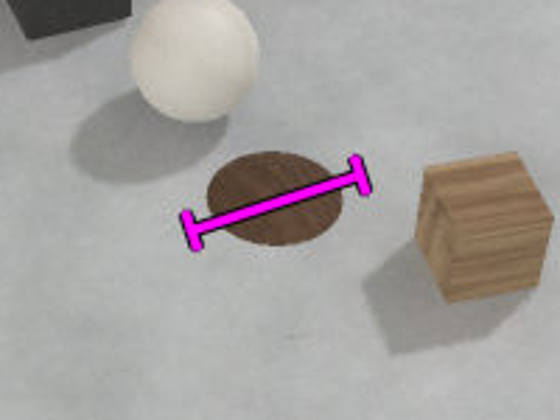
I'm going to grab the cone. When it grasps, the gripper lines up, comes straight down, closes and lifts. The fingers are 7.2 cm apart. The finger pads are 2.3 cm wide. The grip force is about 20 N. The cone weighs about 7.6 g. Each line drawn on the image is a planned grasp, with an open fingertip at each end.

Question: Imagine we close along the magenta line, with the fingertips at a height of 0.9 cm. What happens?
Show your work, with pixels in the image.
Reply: Open fingertips: [191, 230] and [360, 175]
Way in: clear.
The fingers overlap it by 0.6 cm from their tips.
They meet a corner or a slope.
That's too steep for friction to hold.
Answer: It slips out of the fingers as they lift.
